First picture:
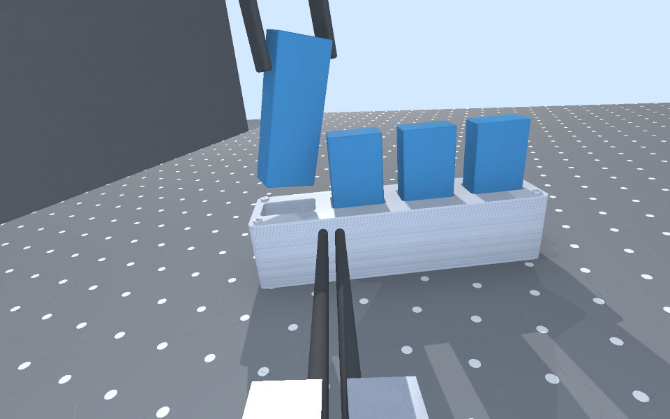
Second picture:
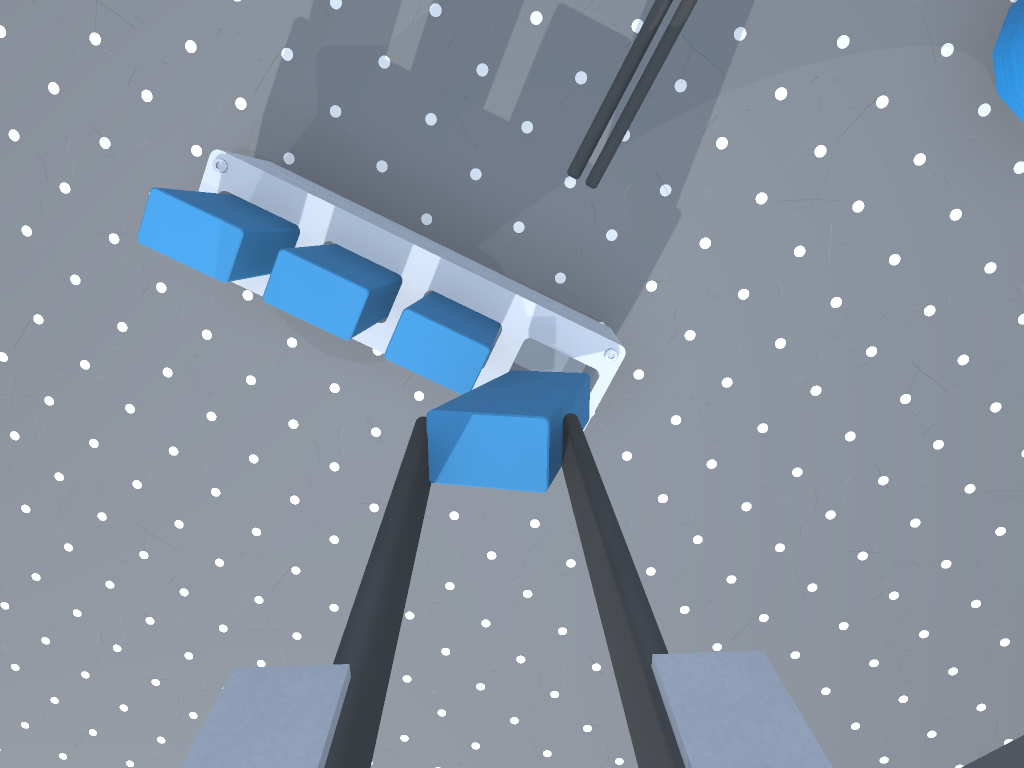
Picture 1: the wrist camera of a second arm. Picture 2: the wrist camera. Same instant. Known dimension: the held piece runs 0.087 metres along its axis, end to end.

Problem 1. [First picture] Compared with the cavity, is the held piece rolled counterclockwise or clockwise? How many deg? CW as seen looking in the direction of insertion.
26 deg counterclockwise

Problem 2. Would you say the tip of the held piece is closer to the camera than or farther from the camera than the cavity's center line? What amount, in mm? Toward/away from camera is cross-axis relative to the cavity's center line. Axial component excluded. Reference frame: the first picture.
4.0 mm farther

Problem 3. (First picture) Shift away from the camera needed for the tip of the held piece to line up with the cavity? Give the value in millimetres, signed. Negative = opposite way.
-4.0

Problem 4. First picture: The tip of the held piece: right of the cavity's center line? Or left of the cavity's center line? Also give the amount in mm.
0.4 mm right

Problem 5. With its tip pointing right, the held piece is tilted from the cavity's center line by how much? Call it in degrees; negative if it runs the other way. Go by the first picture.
-13

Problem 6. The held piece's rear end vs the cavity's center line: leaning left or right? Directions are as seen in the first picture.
Right

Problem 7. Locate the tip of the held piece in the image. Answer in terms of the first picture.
(285, 181)

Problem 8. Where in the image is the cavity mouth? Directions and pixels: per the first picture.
(288, 206)

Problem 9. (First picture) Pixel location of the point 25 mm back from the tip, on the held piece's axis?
(289, 143)

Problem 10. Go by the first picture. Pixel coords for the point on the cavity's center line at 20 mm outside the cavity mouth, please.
(284, 177)

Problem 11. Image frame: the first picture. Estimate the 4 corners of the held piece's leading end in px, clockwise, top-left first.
(257, 177), (301, 175), (313, 185), (267, 187)

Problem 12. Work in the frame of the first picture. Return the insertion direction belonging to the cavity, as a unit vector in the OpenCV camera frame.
[0.08, 0.92, 0.39]

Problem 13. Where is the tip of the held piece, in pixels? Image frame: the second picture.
(548, 396)

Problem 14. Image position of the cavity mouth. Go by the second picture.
(552, 377)

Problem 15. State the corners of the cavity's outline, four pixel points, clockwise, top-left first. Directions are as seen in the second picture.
(526, 335), (601, 372), (577, 417), (503, 382)

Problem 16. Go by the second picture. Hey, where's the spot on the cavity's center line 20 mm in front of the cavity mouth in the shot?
(553, 389)

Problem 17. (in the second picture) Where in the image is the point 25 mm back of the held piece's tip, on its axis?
(535, 407)

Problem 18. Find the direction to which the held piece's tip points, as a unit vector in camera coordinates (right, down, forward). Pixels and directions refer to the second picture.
[0.25, -0.14, 0.96]

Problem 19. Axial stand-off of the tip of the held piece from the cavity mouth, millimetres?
16.3 mm

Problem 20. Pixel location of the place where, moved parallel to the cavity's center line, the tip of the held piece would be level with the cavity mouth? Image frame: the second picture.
(548, 385)

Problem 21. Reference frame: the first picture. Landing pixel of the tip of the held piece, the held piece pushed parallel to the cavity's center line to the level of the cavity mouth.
(289, 204)

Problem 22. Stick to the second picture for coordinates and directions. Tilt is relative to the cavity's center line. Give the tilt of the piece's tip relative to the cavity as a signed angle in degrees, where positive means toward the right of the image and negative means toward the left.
+11°

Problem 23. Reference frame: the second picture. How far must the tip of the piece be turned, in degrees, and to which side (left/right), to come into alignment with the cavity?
11 degrees, left

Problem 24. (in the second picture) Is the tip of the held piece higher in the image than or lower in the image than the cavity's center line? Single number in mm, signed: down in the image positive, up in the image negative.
+3.6

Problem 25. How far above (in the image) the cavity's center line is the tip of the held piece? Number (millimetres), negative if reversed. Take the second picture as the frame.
-3.6
